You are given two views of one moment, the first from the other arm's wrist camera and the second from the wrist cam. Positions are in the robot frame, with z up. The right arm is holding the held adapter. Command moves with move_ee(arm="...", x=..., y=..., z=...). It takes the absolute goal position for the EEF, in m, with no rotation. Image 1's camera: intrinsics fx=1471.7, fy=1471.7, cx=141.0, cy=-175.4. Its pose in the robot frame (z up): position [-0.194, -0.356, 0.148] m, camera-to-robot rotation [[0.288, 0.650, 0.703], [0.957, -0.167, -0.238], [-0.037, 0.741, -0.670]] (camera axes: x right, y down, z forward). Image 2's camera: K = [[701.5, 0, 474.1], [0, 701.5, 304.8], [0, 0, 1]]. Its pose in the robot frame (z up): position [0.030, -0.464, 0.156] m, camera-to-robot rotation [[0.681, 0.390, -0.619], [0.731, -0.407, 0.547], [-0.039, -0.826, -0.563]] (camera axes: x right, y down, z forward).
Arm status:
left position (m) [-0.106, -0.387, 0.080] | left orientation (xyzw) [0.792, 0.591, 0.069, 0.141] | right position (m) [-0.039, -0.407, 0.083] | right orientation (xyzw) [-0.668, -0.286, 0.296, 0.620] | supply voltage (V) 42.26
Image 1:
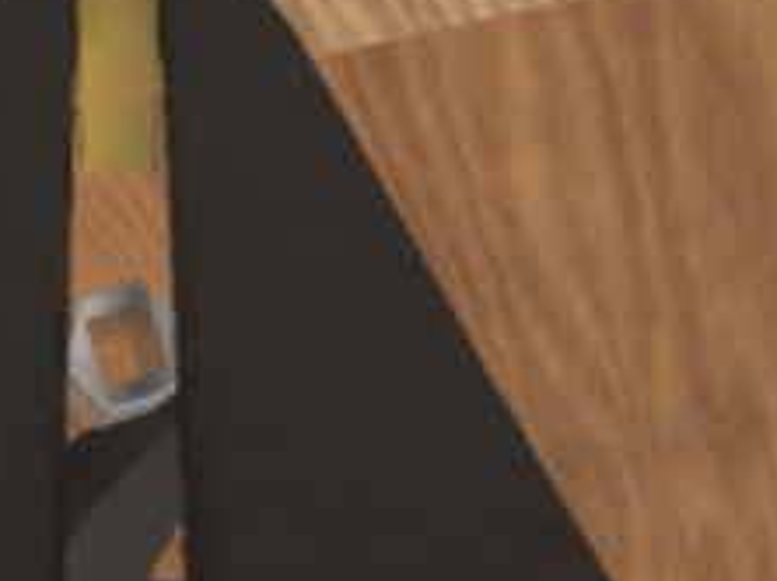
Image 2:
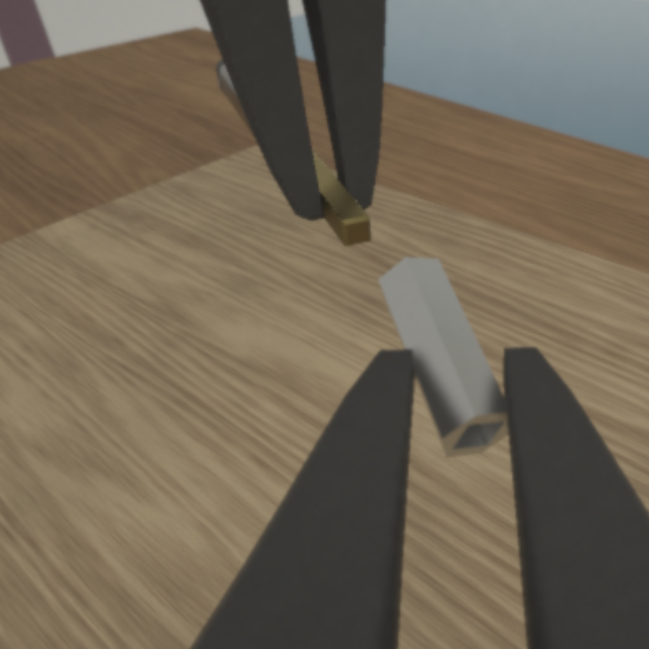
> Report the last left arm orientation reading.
[0.792, 0.591, 0.069, 0.141]

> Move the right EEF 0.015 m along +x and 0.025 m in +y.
move_ee(arm="right", x=-0.024, y=-0.382, z=0.083)
